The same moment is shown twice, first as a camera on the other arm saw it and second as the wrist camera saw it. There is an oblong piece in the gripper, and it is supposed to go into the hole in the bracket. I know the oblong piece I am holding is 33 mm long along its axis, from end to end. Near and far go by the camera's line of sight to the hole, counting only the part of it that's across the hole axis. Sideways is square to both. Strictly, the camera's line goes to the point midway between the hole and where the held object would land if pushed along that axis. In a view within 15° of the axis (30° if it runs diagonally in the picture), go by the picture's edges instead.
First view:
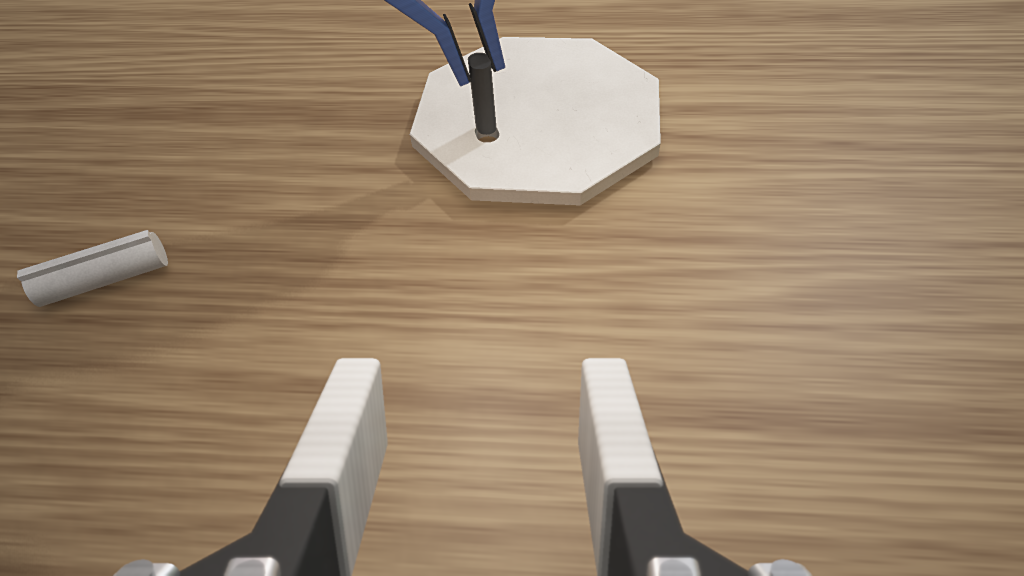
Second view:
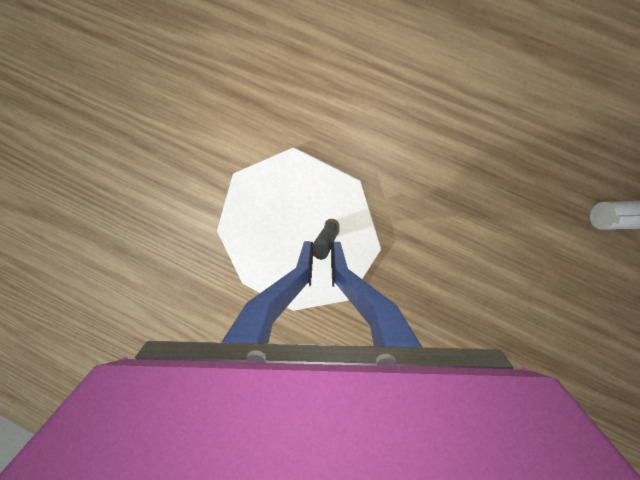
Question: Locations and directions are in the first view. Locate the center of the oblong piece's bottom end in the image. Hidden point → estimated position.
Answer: (485, 126)
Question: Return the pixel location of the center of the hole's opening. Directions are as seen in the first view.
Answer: (487, 132)
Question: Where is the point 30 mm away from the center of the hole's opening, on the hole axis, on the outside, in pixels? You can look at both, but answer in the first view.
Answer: (481, 75)
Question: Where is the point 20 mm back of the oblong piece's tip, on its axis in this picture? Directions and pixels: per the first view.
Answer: (482, 88)
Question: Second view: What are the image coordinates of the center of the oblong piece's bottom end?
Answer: (330, 230)
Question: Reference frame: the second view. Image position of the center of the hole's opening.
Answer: (331, 228)
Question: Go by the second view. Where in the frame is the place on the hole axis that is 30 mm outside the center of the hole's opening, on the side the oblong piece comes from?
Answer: (322, 243)
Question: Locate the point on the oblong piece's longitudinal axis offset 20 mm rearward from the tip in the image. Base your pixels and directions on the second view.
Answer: (325, 241)
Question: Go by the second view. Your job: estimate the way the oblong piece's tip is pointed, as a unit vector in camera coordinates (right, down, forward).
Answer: [0.22, -0.33, 0.92]
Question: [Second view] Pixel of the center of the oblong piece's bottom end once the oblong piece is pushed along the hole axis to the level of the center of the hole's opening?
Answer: (331, 229)
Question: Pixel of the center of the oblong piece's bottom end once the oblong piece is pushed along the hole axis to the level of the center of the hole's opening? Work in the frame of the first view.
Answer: (486, 131)
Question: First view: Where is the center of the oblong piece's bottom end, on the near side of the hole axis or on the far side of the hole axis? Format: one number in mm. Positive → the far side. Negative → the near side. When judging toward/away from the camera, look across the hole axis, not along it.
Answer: +0.9
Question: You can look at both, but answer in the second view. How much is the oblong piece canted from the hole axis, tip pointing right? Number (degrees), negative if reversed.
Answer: 0
